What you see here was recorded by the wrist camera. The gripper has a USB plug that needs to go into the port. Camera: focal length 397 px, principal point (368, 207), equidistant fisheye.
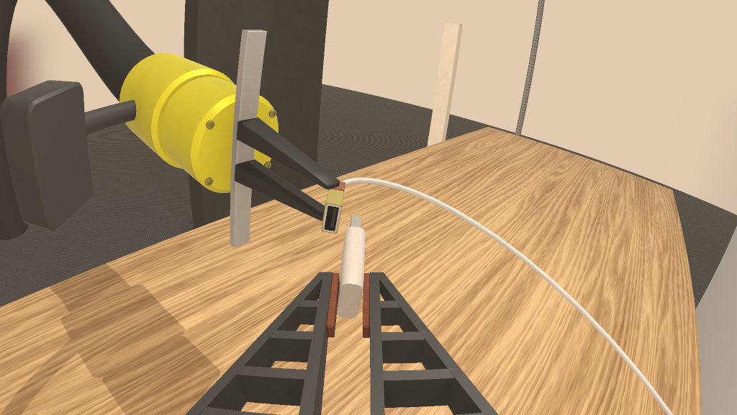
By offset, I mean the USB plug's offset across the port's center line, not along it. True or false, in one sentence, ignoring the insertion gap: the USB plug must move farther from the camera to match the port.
False, it must not move farther from the camera.
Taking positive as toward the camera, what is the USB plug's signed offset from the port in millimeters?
-2 mm
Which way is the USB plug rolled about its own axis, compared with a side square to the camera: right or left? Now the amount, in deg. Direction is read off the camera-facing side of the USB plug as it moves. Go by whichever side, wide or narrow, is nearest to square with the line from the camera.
right, 5 degrees
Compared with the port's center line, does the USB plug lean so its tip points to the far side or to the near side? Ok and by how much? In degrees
0 degrees
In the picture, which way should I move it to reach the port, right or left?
left
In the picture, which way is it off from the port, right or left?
right
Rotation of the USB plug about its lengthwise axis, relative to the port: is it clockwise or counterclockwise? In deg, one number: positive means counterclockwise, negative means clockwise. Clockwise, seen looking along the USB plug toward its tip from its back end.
1
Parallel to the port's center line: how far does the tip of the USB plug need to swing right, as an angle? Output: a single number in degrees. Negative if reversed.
0
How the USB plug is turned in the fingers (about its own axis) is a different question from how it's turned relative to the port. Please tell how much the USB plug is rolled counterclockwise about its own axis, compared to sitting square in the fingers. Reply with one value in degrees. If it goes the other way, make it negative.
-10
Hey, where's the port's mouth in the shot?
(331, 218)
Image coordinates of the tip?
(354, 227)
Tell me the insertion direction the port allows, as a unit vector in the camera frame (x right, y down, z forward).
[0.01, -0.49, 0.87]
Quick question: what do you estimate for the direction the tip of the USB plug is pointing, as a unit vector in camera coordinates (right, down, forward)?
[0.01, -0.49, 0.87]
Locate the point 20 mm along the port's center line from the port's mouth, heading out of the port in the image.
(326, 245)
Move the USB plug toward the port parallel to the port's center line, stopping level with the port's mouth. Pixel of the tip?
(354, 225)
